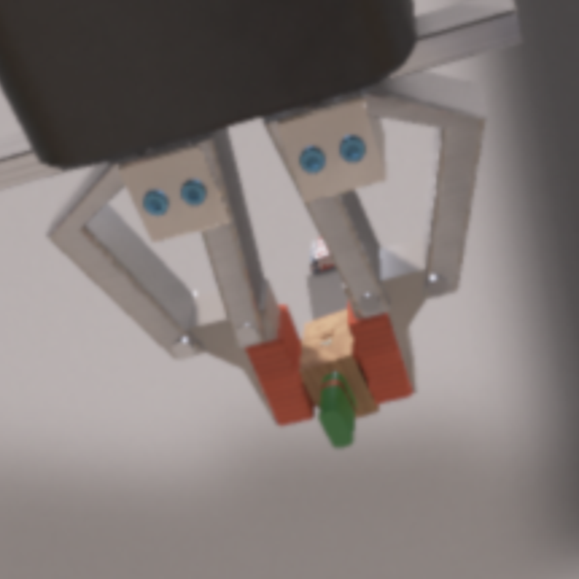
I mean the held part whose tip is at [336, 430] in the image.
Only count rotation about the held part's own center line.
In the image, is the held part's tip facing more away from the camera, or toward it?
toward
